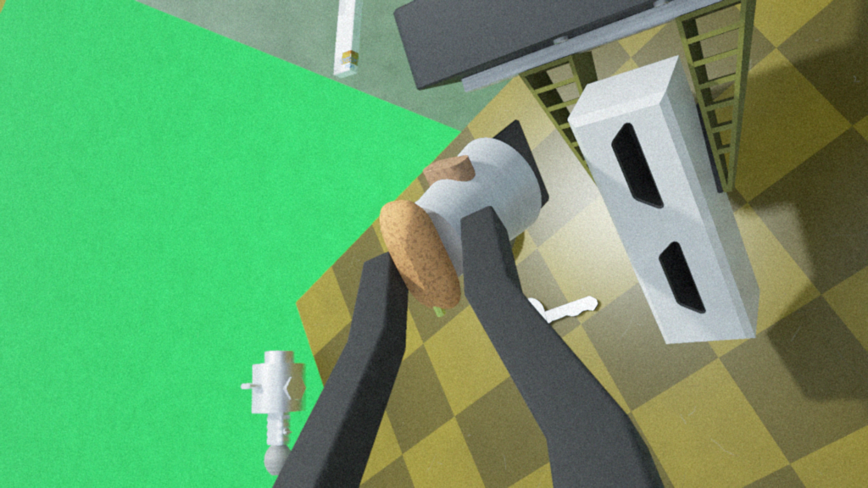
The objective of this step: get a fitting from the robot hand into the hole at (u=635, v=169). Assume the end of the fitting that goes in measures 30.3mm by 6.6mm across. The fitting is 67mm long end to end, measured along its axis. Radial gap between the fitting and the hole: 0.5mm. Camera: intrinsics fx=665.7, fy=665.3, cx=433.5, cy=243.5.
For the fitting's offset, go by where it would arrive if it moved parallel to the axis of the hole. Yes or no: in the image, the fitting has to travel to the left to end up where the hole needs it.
No
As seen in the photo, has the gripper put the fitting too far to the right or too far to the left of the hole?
It has put it too far to the left.
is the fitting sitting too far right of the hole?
no
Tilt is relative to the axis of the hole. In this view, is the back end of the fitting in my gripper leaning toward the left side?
Yes
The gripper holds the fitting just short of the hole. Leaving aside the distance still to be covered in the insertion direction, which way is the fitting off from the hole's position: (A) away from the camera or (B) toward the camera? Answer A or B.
A
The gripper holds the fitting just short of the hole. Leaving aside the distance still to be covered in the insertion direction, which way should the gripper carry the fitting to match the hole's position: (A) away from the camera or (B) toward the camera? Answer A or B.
B
